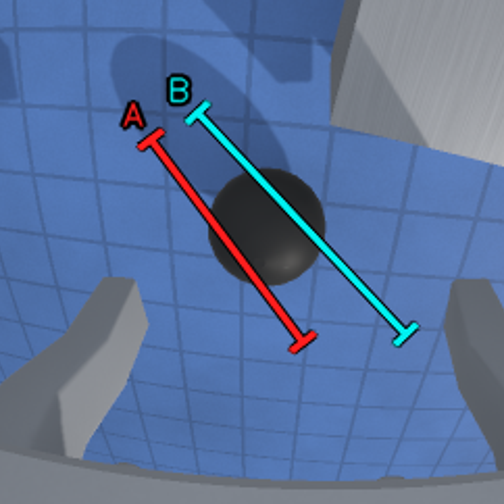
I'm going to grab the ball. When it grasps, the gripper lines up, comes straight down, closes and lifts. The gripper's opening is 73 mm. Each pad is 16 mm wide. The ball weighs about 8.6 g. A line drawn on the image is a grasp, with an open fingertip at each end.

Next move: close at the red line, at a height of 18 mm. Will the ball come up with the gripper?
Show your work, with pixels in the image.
Open fingertips: (150, 139) and (302, 342)
Way in: clear.
The fingers overlap it by 12 mm from their tips.
Width at the pads: 27 mm
Once gripped, the pads press on it about 20° from head-on.
Weight: about 8.6 g
Center of mass: (266, 227), 8 mm horizontally from the middle of where it's gripped
The pads can hold that.
Answer: Yes.
